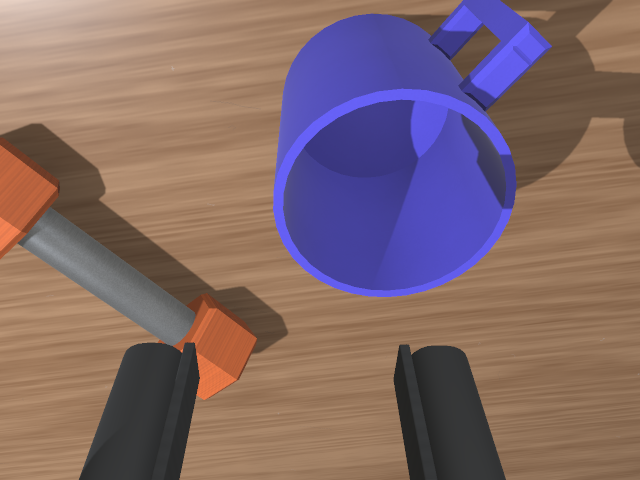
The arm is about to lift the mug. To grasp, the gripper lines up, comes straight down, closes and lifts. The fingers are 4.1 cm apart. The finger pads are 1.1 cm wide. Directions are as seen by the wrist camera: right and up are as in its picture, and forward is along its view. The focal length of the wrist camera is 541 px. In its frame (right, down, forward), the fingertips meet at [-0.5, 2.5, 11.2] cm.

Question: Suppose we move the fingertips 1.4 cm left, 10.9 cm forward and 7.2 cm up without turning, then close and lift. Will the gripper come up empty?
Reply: No

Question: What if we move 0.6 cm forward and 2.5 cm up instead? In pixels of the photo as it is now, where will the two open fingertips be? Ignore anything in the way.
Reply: [206, 239] and [393, 242]

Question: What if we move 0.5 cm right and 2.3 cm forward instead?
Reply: [239, 339] and [403, 340]

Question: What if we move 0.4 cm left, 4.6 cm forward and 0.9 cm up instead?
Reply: [221, 295] and [361, 296]
